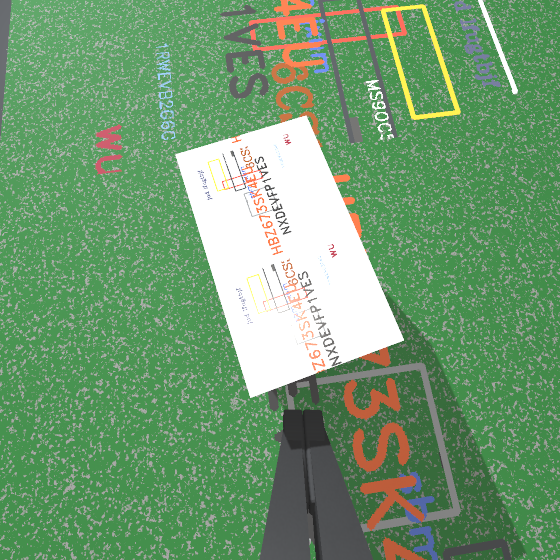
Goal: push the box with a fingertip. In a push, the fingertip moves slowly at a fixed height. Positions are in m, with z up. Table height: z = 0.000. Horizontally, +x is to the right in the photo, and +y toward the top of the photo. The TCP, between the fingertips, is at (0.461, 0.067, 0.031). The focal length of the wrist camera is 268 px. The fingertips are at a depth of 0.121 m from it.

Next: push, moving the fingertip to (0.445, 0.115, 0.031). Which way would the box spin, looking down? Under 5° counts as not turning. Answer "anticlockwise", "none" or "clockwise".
clockwise
